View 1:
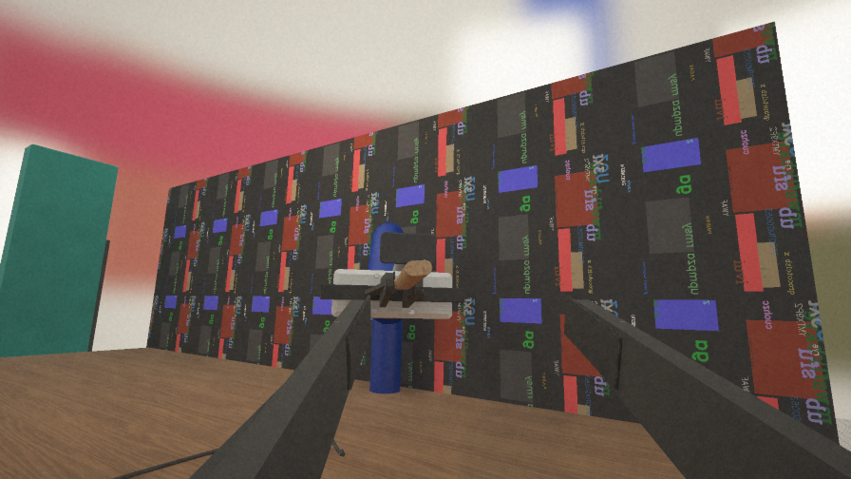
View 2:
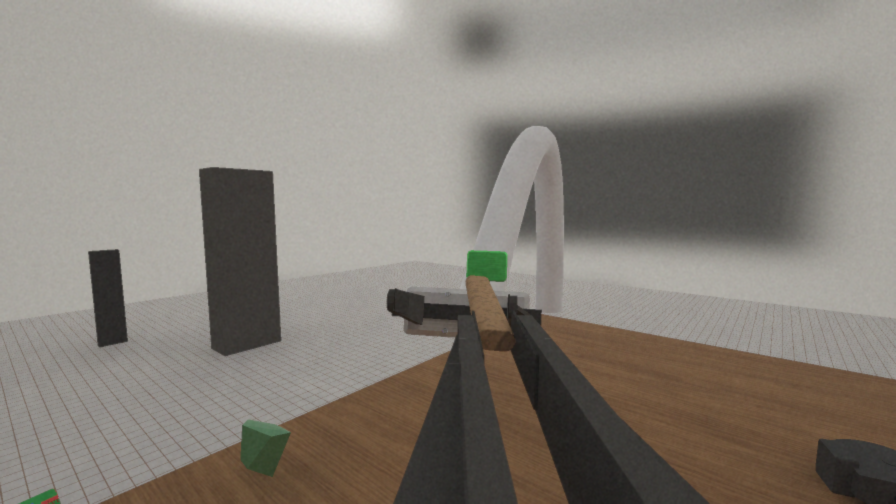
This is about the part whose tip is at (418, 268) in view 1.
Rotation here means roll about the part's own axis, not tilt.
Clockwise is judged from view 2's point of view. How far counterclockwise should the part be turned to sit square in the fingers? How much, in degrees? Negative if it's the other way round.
5.7
